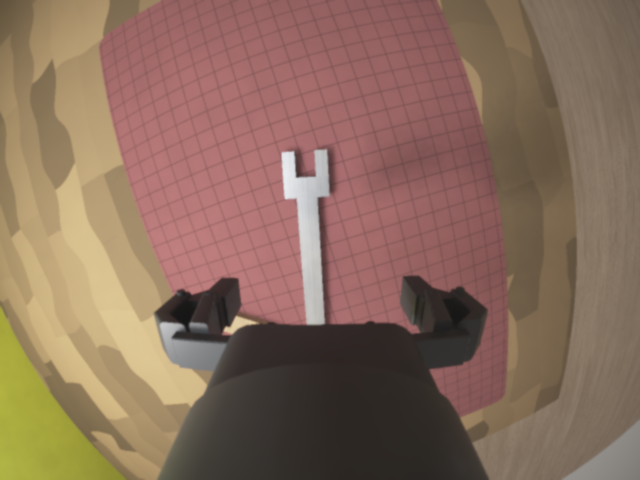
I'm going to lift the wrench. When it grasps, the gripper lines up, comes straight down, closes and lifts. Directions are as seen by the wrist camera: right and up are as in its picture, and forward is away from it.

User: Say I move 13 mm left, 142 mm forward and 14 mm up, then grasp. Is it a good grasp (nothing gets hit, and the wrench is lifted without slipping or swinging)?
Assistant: Yes

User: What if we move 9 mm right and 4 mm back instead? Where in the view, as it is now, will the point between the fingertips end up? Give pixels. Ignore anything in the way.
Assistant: (337, 293)

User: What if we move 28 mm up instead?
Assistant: (320, 241)
